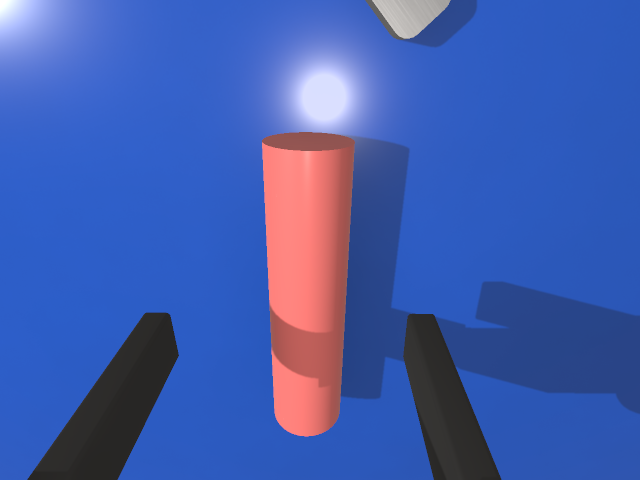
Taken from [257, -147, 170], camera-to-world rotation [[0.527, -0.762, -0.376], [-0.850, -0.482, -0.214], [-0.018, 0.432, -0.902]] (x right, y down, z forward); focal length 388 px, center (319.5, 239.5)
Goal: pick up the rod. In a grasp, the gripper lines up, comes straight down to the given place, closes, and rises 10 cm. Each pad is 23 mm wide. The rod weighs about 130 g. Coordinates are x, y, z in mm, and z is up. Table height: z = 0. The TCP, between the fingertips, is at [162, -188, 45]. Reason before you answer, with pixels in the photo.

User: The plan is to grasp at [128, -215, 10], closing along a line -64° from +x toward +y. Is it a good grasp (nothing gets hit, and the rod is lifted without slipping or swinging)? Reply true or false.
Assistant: Open fingertips: [220, 349] and [393, 364]
Their height above the table: 10 mm
Way in: clear.
The fingers overlap it by 26 mm from their tips.
Width at the pads: 37 mm
Once gripped, the pads press on it head-on.
Weight: about 130 g
Center of mass: [307, 296], 44 mm horizontally from the middle of where it's gripped
The pads can hold that.
Answer: true
